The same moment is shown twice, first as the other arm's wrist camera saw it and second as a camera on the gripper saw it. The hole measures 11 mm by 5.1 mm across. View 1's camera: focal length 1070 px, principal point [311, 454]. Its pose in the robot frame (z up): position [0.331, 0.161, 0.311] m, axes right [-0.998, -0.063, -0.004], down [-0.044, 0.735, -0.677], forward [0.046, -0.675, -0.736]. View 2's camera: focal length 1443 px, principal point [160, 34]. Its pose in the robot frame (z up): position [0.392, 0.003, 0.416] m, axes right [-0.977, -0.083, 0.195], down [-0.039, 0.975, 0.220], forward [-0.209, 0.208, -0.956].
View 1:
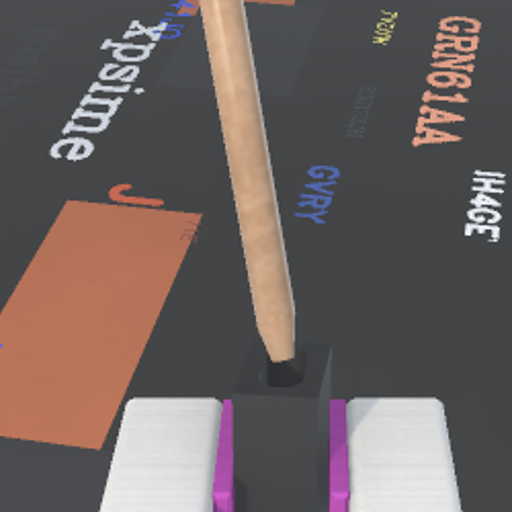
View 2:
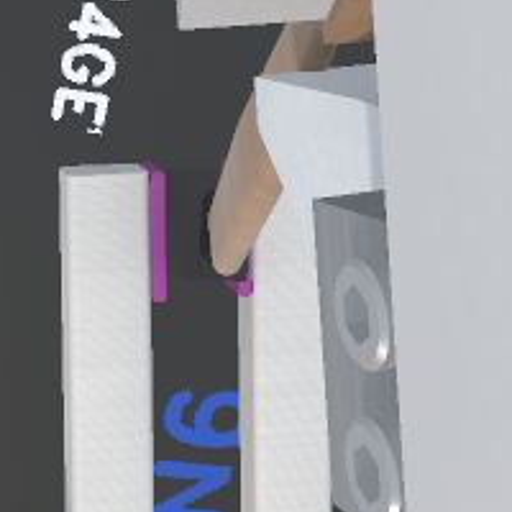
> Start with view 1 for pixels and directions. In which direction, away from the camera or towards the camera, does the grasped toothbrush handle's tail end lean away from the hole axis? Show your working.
If it were straight, the grasped toothbrush handle would be seen about 67° from end-on
It's seen about 79° from end-on
Its tail end leans 79 - 67 = 12° away from the camera, so its leading end points towards the camera
So: Away
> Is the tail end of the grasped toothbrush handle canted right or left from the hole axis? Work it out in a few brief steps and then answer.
Leading end at [283, 355]
30 mm back along its center line: [234, 74]
If it were straight, that would be at [284, 74]
The difference has a component of 50.8 px left
At about 9.9 px/mm, that's 50.8 / 9.9 = 5.1 mm
Its tail end leans asin(5.1 / 30) = 10° that way, so its leading end points right
So: Left
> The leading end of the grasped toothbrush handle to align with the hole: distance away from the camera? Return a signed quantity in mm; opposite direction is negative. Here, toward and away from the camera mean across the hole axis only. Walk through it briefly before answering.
View 1: leading end at [283, 355], hole at [284, 367]
View 2: leading end at [223, 243], hole at [218, 225]
Let g be the gap along the axis, d the offset away from view 1's camera, and s the offset to the right in view 1
s ≈ -0.1 mm
In view 1 it looks 1.4 mm out along the axis: 0.91 g + 0.41 d = 1.4
In view 2 it looks 2.5 mm across the axis (down is positive): -0.99 d - 0.16 s = 2.5
Solving: g = 2.7 mm, d = -2.5 mm
So: +2.5
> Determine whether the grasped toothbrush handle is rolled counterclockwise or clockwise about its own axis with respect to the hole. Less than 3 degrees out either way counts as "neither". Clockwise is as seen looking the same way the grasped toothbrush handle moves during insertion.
Counterclockwise
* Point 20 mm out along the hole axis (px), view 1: [284, 194]
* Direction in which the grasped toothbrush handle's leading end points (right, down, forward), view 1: [0.16, 0.94, 0.29]
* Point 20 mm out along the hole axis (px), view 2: [257, 229]
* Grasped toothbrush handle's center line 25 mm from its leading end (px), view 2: [236, 212]
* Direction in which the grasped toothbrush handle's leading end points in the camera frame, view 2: [-0.02, 0.29, 0.96]
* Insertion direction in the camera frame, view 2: [-0.21, 0.10, 0.97]
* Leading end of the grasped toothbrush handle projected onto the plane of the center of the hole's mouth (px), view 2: [218, 243]
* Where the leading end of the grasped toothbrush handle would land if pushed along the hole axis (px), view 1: [282, 376]
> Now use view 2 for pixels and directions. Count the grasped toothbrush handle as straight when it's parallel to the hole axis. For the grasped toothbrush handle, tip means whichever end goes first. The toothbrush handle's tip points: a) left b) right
b
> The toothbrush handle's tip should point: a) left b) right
a
